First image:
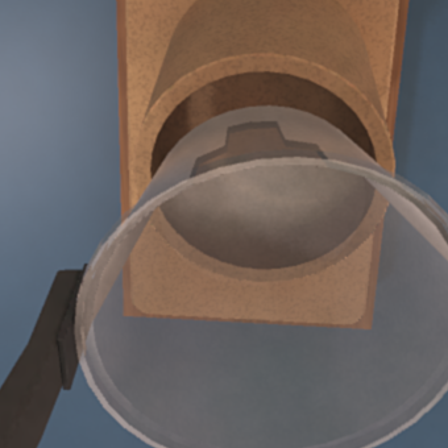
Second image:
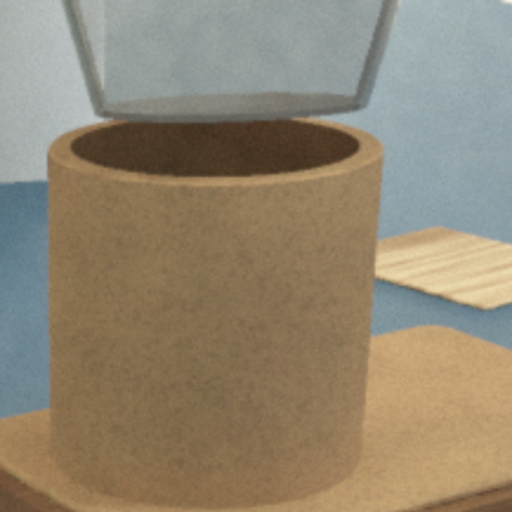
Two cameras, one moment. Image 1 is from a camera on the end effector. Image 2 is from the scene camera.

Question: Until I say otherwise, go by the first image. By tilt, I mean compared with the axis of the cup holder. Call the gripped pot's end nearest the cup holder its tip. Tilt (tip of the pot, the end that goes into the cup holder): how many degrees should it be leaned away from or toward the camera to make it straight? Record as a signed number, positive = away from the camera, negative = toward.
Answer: 3°

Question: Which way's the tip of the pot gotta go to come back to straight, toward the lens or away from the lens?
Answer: Away

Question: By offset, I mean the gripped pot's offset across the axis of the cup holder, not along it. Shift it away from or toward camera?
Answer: Toward

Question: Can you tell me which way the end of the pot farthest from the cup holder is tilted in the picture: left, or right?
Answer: Right

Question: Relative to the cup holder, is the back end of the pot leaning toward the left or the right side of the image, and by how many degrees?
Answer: Toward the right side, 6 degrees

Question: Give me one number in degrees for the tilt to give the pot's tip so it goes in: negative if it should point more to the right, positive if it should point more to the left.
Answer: -6°
